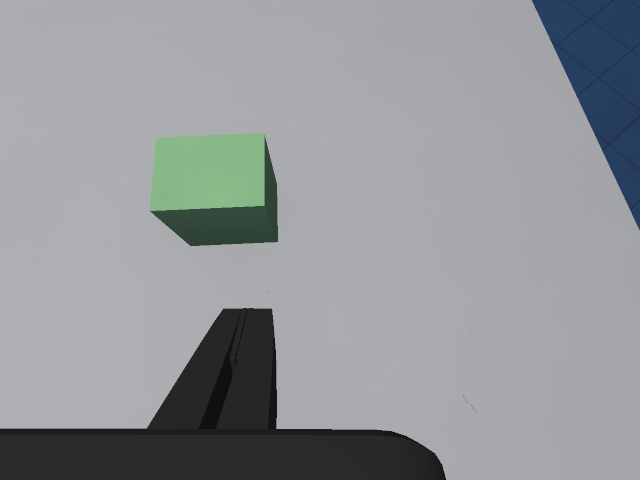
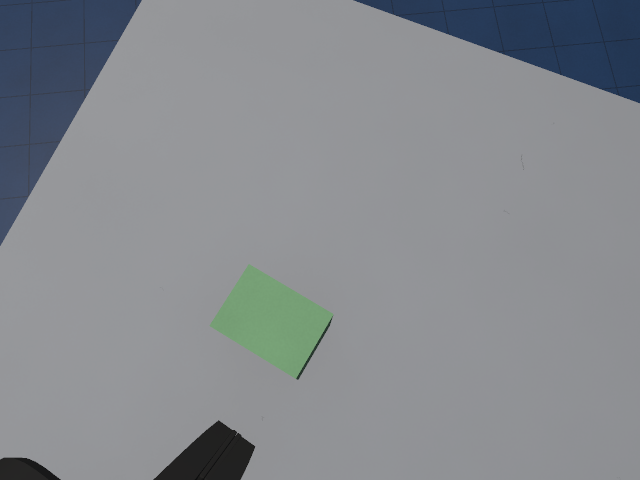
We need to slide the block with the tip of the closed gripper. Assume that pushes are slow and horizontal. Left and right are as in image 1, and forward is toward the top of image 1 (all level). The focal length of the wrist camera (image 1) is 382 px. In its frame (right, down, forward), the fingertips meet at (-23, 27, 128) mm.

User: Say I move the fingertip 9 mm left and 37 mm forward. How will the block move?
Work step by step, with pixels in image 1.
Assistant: The push goes from (249, 320) to (230, 217).
In image 1, it goes mostly up.
The center of mass is at (223, 195). Projected to the push's height, it's at (229, 205).
The push's line passes through the center of mass.
Pushing up, through the center of mass, slides it with almost no turn.
Answer: It slides along with almost no turn.

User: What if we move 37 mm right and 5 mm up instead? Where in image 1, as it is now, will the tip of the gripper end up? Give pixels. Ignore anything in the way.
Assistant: (360, 319)
